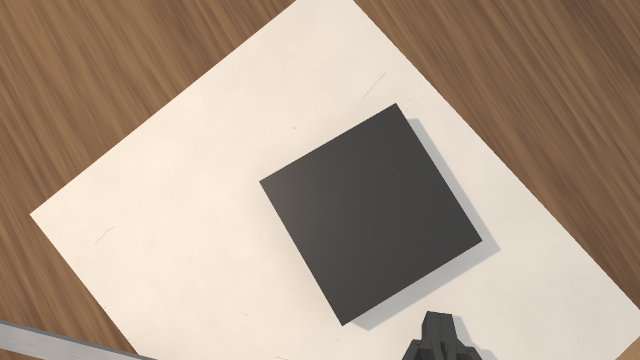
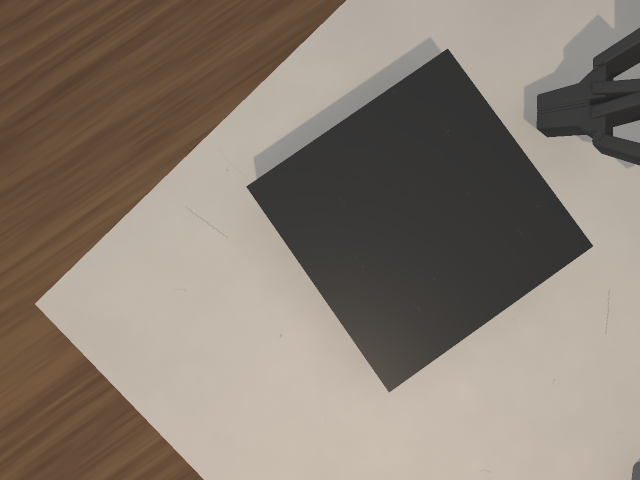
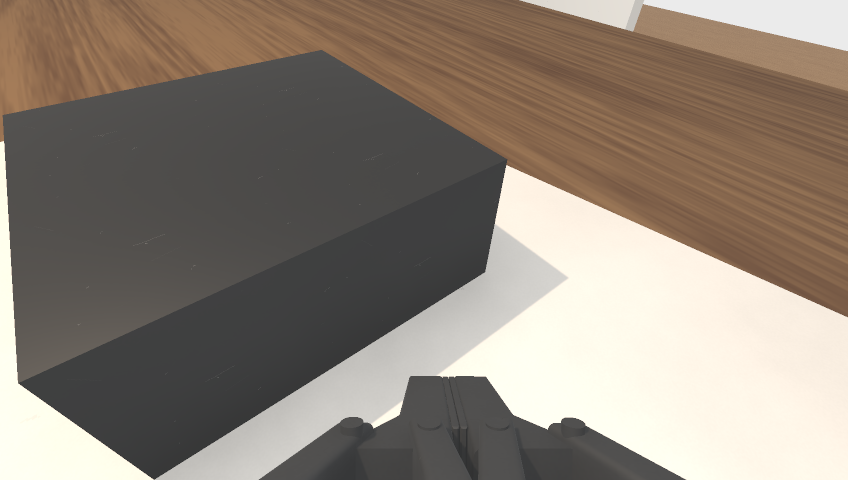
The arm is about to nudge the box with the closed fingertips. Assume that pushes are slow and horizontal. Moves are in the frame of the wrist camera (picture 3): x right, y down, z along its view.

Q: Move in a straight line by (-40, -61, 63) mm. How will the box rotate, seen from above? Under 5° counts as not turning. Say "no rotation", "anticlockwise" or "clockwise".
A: anticlockwise

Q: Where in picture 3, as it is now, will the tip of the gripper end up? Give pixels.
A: (347, 214)

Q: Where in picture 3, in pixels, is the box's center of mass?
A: (263, 199)
